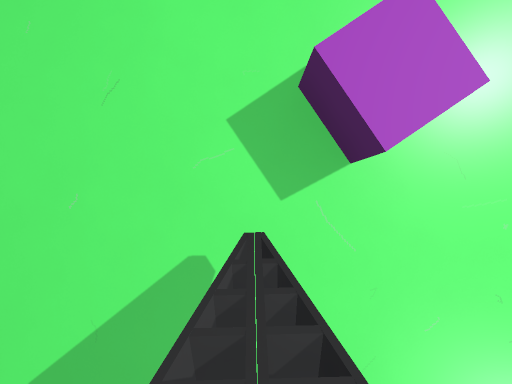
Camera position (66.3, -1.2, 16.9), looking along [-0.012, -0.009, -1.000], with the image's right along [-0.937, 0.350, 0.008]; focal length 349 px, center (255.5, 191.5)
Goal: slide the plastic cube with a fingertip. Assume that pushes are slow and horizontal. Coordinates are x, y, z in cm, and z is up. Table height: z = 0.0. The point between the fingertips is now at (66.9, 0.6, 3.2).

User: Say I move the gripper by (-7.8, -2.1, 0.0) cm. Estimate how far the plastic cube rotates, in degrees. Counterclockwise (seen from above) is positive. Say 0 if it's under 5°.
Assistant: 36

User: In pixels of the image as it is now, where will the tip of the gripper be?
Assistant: (420, 124)

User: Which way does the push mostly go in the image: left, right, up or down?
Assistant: right

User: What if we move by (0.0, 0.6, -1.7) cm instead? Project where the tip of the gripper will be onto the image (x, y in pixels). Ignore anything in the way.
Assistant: (259, 252)

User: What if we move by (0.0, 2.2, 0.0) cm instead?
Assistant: (273, 295)
